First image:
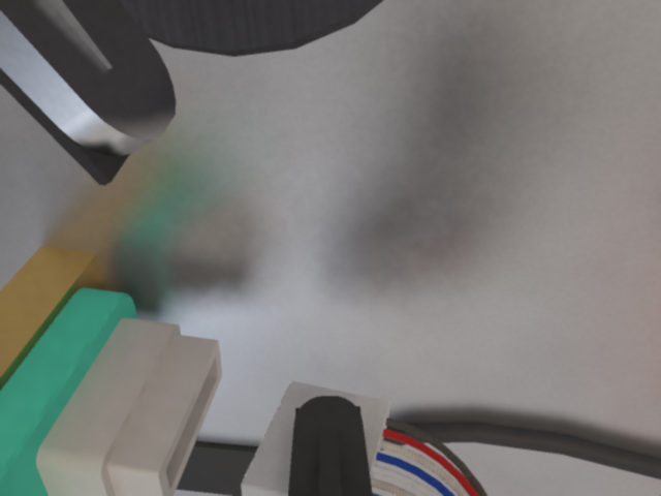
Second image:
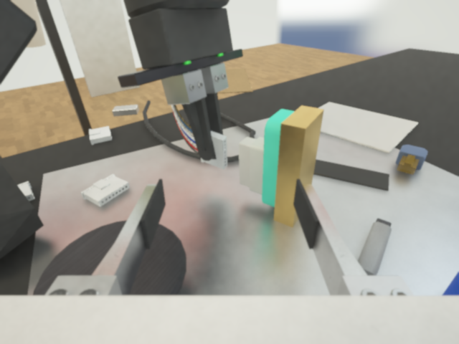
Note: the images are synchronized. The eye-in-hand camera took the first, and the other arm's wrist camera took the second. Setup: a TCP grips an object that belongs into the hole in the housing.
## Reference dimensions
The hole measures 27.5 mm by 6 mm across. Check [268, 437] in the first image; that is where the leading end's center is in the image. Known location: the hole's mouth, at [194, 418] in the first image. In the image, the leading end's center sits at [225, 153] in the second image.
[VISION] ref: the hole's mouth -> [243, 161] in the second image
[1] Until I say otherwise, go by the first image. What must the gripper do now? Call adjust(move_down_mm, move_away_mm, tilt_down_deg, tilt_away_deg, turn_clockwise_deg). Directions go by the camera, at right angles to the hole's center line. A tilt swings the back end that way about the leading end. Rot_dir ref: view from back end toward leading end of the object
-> adjust(-1.2, 1.0, -4, 4, -6)
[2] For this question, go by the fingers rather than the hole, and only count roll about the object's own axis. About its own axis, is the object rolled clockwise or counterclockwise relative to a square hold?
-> clockwise
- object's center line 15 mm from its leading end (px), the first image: [346, 455]
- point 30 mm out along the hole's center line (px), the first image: [348, 442]
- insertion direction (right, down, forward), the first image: [-0.99, -0.12, 0.12]
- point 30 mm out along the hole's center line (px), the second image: [208, 150]
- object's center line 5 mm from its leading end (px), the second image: [219, 151]
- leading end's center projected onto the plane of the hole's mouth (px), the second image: [243, 159]
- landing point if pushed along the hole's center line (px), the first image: [191, 424]
